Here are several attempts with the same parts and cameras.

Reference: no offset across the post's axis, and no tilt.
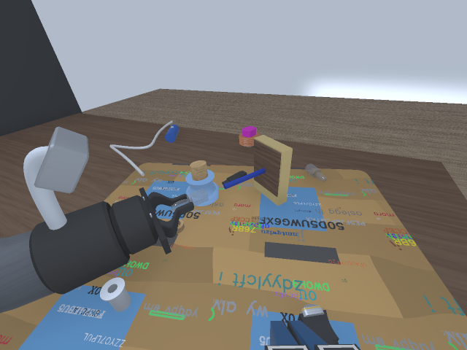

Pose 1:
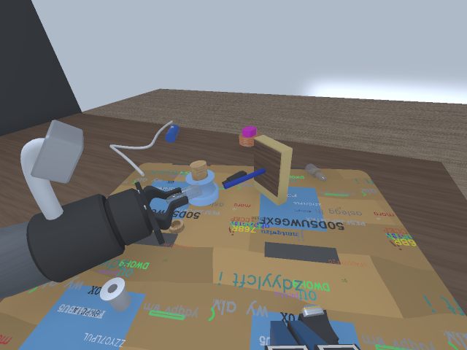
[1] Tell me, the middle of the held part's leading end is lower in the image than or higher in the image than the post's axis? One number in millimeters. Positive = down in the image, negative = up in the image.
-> -10.0
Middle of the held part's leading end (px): (200, 188)

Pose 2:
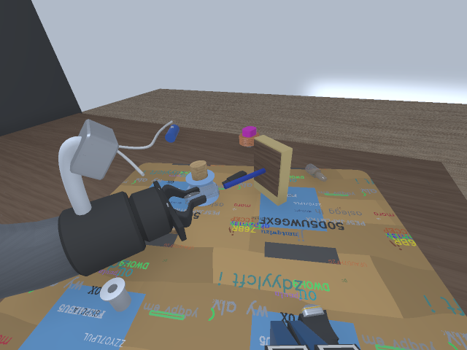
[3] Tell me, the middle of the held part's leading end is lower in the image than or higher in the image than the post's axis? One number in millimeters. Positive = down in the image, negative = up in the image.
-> -0.8
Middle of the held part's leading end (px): (217, 188)

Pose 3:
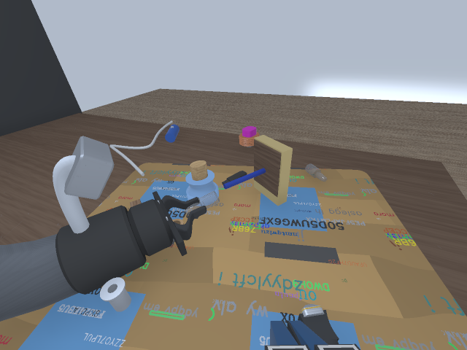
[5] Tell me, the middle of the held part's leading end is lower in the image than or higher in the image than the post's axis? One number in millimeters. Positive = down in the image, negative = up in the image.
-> 7.9
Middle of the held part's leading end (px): (216, 196)
